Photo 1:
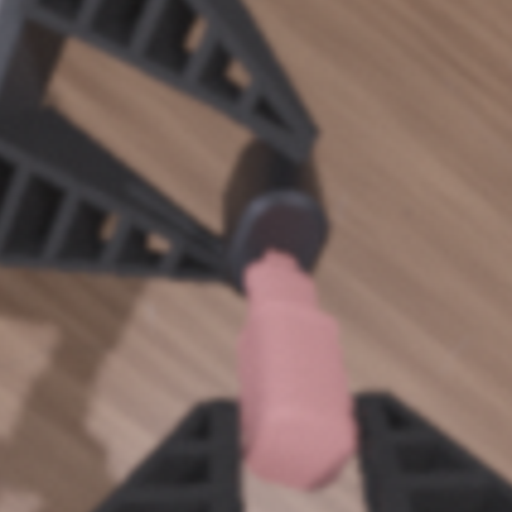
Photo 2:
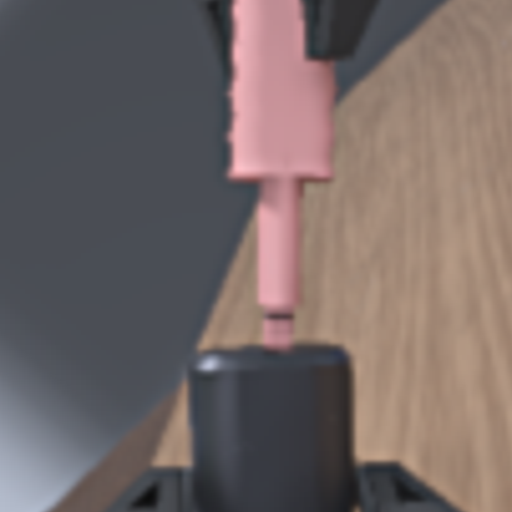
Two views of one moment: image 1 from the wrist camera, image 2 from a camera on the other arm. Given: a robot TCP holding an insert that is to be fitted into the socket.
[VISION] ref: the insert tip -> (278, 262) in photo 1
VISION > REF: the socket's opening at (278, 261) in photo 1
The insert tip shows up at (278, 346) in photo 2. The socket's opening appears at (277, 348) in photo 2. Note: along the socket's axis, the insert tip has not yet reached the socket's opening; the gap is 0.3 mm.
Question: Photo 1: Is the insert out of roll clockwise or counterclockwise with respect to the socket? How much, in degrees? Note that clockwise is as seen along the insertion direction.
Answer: Unclear from this view: somewhere between 5° clockwise and 32° counterclockwise. I'd look again from closer, or from another side.
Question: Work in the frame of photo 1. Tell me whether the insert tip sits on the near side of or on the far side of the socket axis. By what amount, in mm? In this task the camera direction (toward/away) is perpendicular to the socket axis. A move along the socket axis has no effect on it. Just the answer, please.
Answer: 0 mm
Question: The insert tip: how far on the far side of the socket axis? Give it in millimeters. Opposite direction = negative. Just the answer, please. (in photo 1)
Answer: 0
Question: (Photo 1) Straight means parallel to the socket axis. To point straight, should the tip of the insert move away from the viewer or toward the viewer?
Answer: away
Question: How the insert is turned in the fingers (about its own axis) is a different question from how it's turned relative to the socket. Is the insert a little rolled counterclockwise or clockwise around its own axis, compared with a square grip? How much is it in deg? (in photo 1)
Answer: Hard to tell from this view: probably between 45° clockwise and 8° clockwise. A closer look or another angle would help.
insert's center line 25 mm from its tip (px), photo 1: (288, 344)
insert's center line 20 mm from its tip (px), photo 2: (281, 206)
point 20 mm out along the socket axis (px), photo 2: (271, 208)
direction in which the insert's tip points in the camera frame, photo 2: [-0.02, 0.98, 0.18]
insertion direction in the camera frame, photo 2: [0.05, 0.98, 0.21]
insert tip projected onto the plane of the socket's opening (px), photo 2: (278, 348)
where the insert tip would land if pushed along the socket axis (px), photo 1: (278, 261)
